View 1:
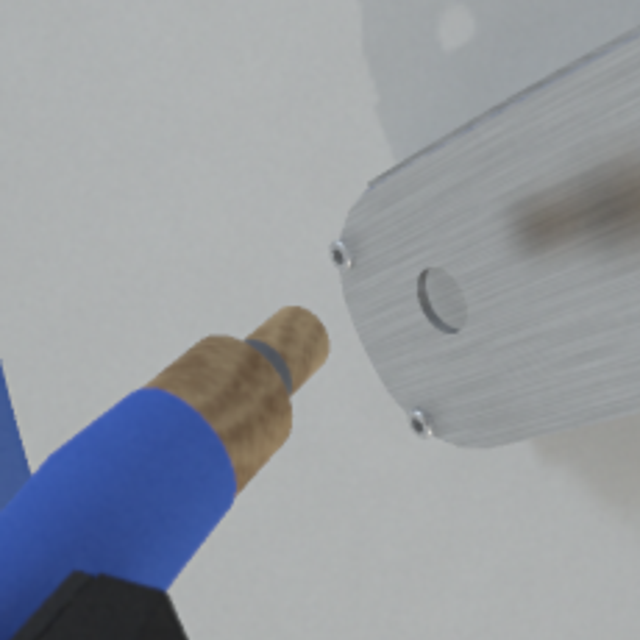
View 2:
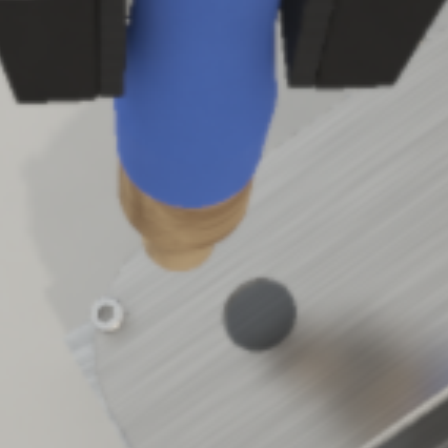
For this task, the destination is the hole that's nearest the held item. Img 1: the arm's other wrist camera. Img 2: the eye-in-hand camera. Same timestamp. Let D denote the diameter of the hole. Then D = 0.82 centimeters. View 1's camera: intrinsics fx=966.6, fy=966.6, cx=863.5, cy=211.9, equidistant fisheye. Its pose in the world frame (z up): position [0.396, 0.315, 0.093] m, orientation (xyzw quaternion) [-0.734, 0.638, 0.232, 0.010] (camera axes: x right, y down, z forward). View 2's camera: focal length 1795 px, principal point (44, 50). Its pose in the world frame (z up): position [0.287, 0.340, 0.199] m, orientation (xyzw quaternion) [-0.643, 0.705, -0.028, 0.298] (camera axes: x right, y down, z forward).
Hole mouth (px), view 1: (441, 300)
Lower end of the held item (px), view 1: (301, 336)
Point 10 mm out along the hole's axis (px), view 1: (379, 333)
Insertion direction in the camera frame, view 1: [0.35, -0.28, 0.89]
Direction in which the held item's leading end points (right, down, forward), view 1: [-0.01, -0.32, 0.95]
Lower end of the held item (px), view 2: (178, 239)
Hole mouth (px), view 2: (259, 314)
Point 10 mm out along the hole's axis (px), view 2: (231, 284)
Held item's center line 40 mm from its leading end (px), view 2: (198, 53)
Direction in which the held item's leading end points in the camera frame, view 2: [0.03, 0.46, 0.89]
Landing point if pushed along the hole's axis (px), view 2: (234, 297)
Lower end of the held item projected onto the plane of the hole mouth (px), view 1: (423, 276)
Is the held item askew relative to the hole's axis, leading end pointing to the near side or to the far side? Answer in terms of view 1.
Far side
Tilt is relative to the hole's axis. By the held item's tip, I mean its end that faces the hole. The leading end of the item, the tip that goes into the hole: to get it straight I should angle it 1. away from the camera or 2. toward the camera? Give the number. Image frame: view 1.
2
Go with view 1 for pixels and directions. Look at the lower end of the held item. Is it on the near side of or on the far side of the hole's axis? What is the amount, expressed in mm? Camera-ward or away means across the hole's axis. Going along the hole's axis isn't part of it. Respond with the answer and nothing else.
Far side, 1.1 mm
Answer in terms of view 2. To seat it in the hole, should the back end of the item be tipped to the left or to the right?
left
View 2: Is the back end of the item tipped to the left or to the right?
right
